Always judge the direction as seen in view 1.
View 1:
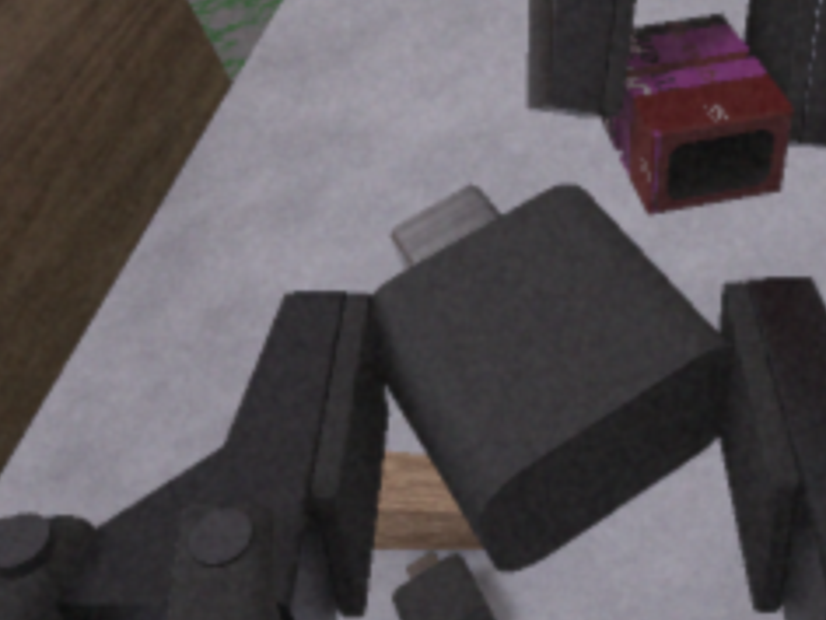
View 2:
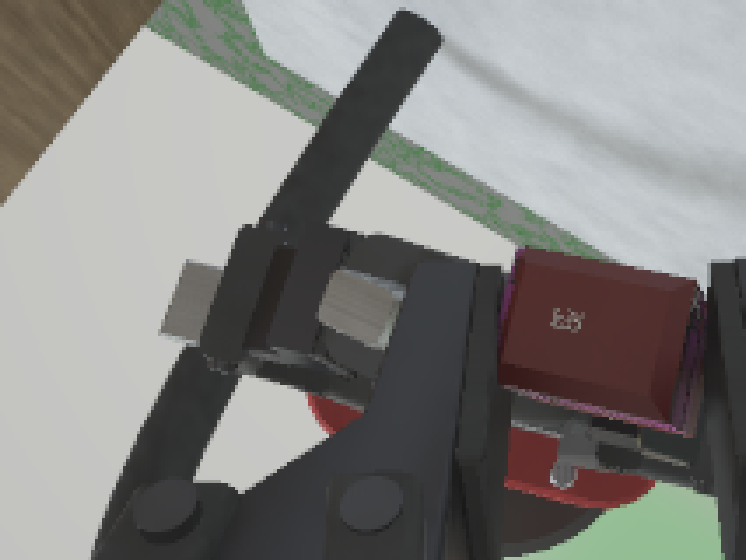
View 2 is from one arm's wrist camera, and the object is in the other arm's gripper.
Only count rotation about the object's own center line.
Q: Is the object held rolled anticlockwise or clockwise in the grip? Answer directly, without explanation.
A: Anticlockwise
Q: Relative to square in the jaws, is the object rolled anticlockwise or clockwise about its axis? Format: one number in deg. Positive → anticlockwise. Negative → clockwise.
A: 7
